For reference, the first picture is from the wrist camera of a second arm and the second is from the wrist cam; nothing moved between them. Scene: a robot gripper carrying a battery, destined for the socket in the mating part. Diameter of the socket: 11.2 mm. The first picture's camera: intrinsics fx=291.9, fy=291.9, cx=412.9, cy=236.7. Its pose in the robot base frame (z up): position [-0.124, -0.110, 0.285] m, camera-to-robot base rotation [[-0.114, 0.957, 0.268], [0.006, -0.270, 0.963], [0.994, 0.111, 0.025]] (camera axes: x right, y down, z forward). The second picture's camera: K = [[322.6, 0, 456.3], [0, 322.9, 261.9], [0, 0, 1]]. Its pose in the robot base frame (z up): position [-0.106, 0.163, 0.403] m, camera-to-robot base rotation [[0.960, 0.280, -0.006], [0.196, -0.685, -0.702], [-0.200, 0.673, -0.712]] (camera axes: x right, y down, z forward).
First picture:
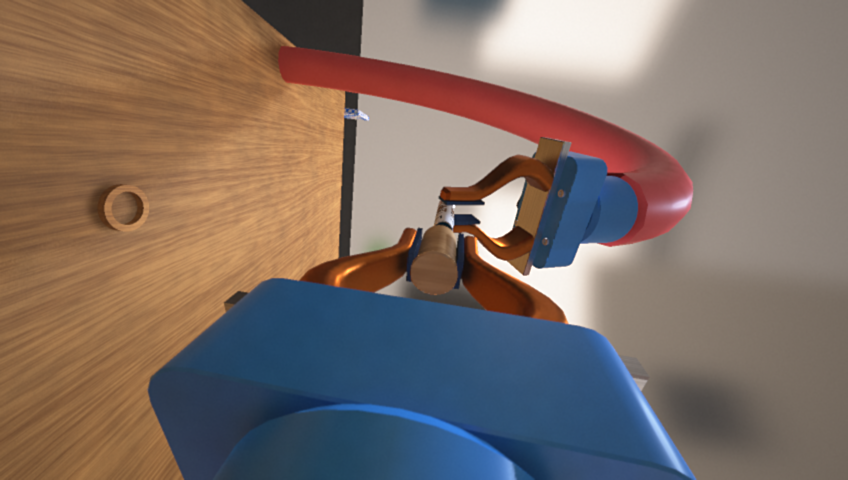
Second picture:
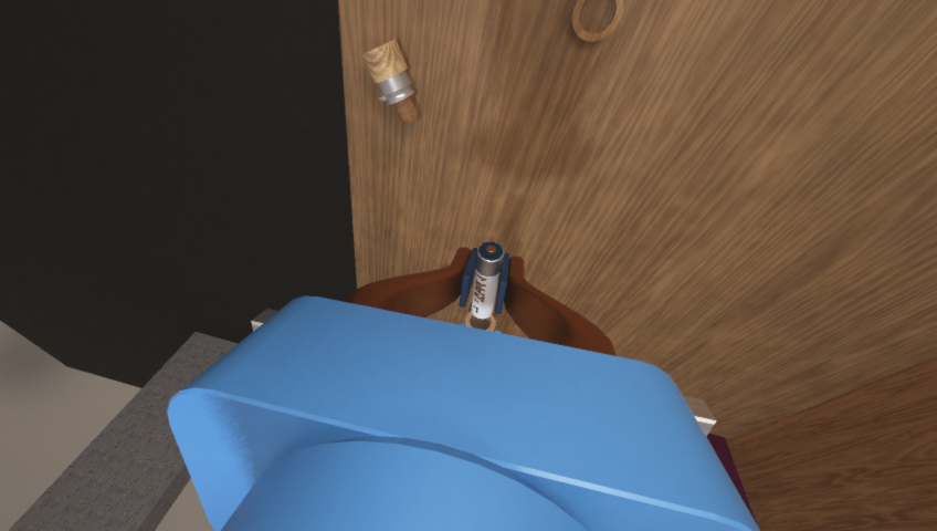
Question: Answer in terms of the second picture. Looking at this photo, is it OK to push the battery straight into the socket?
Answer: Not yet. Move the battery 1.1 mm away from the viewer. Then guide it straight in.
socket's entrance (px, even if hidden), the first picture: (439, 240)
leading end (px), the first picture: (442, 230)
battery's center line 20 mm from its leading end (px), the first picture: (444, 217)
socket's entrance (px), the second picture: (480, 321)
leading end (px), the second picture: (481, 309)
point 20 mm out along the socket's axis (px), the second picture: (483, 300)
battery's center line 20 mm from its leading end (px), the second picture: (485, 286)
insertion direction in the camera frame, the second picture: [-0.02, 0.63, 0.77]
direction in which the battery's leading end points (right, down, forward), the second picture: [-0.02, 0.63, 0.77]
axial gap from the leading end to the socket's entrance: 13.4 mm
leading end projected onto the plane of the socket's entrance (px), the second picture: (479, 323)
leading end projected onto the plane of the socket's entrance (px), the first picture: (441, 240)
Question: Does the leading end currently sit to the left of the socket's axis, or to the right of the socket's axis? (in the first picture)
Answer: right
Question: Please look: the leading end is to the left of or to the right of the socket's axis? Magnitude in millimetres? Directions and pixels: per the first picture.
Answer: 1.1 mm right
